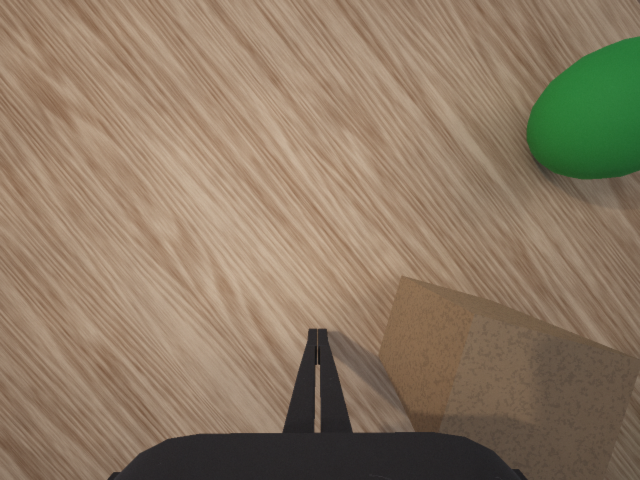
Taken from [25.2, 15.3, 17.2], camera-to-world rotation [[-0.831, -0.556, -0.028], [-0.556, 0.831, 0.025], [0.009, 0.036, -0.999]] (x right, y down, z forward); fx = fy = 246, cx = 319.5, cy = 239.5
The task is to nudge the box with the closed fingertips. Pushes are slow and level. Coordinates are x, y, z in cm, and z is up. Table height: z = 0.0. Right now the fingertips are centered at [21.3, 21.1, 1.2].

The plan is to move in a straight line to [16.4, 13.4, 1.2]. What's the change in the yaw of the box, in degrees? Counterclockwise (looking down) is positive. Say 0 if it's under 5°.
-37

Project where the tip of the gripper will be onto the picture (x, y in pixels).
[444, 281]

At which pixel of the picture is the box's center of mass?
[470, 357]

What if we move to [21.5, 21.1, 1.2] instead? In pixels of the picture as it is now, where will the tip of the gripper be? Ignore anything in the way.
[315, 335]
